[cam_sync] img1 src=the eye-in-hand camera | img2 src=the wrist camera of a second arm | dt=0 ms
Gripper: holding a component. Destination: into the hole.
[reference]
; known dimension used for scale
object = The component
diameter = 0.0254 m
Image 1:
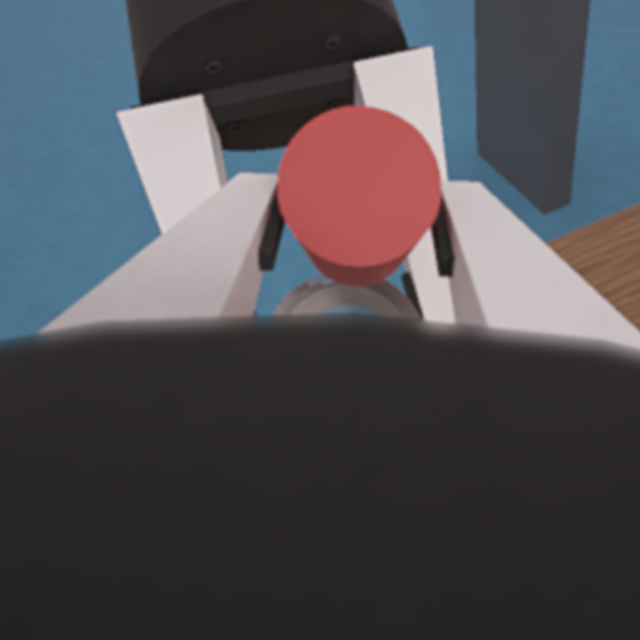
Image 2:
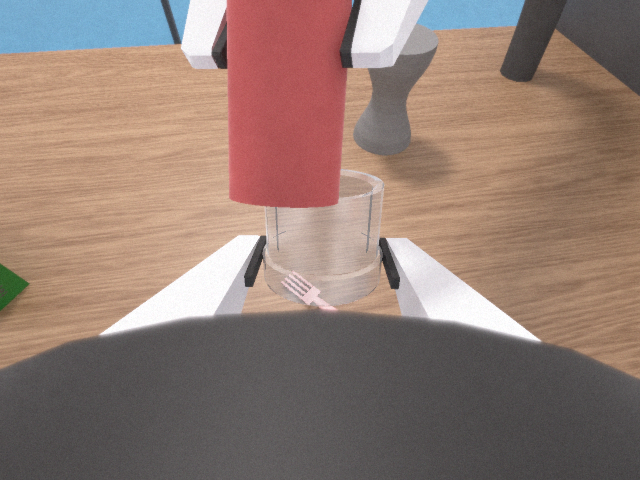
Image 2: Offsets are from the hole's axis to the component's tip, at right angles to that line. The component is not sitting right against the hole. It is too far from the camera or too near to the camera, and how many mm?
Too near to the camera, by 24.9 mm.
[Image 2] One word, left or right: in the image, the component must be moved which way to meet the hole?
right
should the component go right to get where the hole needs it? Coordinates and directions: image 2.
yes
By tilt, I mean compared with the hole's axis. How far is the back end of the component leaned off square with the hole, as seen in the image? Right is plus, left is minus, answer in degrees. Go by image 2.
3°
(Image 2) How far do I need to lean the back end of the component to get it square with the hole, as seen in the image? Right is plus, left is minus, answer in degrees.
-3°
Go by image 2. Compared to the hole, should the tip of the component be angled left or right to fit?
Right.
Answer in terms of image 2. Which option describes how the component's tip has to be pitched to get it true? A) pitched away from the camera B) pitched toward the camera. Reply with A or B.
A
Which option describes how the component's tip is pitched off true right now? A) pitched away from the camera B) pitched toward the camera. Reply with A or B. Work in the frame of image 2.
B
